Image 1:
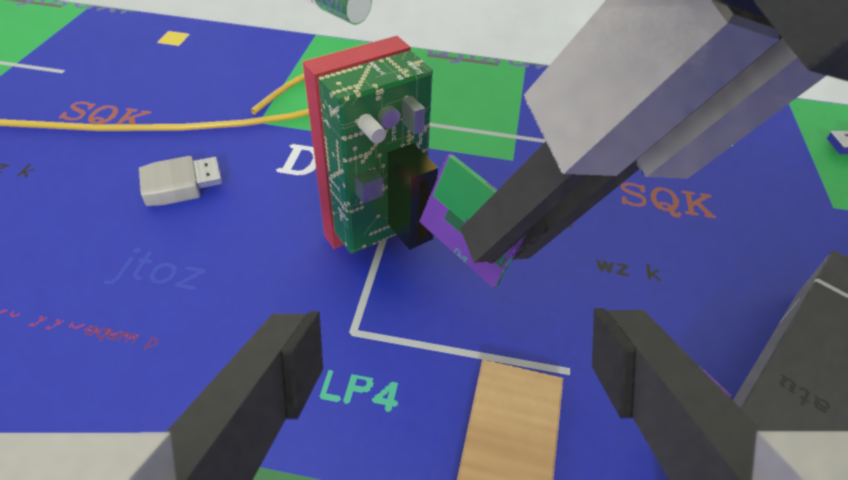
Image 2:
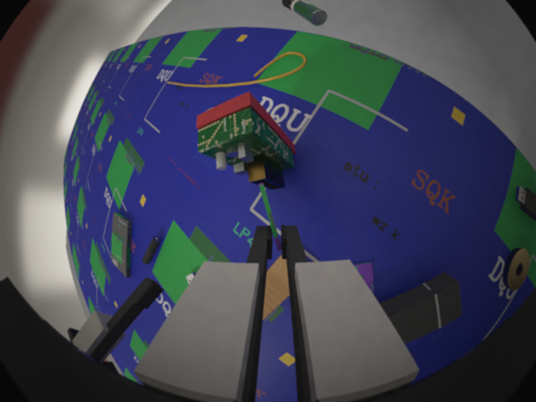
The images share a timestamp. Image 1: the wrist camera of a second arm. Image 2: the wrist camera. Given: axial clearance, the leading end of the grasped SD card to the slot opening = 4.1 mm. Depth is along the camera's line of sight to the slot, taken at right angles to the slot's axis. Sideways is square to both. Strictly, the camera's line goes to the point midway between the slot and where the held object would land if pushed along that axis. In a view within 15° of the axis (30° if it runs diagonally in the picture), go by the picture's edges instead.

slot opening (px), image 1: (423, 211)
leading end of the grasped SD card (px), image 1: (434, 188)
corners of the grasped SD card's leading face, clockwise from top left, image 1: (446, 154), (451, 153), (423, 220), (419, 221)
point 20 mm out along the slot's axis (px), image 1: (459, 251)
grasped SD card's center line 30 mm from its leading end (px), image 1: (508, 250)
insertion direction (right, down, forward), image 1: [-0.55, -0.63, 0.56]
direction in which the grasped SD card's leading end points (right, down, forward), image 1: [-0.66, -0.60, 0.45]
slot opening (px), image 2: (269, 185)
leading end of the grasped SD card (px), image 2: (262, 188)
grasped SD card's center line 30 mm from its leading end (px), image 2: (278, 243)
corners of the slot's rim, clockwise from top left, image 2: (256, 181), (262, 180), (279, 187), (274, 188)
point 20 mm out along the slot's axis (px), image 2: (273, 218)
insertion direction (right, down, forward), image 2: [-0.12, -0.98, 0.14]
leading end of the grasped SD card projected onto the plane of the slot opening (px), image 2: (261, 180)
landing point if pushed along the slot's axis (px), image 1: (427, 180)
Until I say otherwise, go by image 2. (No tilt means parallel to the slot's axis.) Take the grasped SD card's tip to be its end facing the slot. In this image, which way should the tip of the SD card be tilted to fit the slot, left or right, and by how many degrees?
Right, 9 degrees
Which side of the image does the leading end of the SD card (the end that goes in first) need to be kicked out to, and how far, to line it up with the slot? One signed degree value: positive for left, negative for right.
-9°
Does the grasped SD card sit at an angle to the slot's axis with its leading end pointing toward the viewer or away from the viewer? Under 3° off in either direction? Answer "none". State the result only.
none
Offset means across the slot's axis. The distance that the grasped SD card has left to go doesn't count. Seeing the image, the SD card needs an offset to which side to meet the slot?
The right
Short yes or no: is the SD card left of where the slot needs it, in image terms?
Yes
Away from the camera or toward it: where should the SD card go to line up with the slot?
Away from it
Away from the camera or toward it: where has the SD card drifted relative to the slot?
Toward it
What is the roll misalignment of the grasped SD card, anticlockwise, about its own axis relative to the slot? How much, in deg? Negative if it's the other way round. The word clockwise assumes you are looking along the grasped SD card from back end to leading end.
-21
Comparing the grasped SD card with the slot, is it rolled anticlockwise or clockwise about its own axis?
clockwise
